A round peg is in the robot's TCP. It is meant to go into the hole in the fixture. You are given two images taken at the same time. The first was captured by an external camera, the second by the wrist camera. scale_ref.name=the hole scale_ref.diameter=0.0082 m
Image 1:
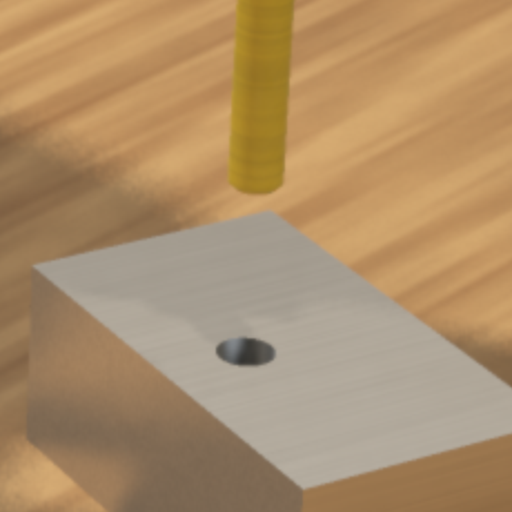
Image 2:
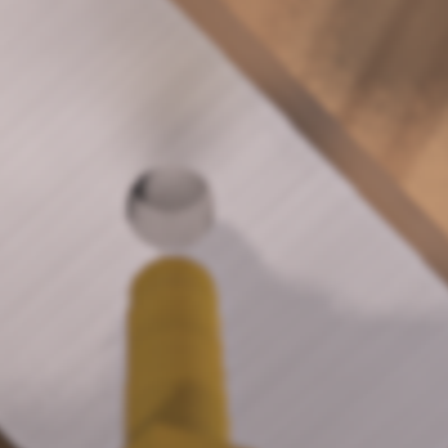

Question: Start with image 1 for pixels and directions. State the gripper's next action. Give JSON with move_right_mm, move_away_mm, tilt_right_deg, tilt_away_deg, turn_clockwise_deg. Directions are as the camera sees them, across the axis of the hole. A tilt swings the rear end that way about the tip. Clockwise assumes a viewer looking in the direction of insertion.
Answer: {"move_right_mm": 0.1, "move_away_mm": -0.1, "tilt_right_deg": 0, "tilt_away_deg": 0, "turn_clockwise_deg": 0}
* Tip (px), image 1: (255, 185)
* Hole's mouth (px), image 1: (246, 352)
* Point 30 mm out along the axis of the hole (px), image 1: (258, 149)
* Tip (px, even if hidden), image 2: (172, 295)
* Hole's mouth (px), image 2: (170, 208)
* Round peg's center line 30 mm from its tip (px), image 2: (176, 435)
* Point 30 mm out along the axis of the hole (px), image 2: (171, 316)
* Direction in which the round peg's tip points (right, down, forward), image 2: [0.01, -0.27, 0.96]
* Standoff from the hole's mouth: 25 mm
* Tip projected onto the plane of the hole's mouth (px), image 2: (171, 208)
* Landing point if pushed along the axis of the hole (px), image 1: (245, 351)
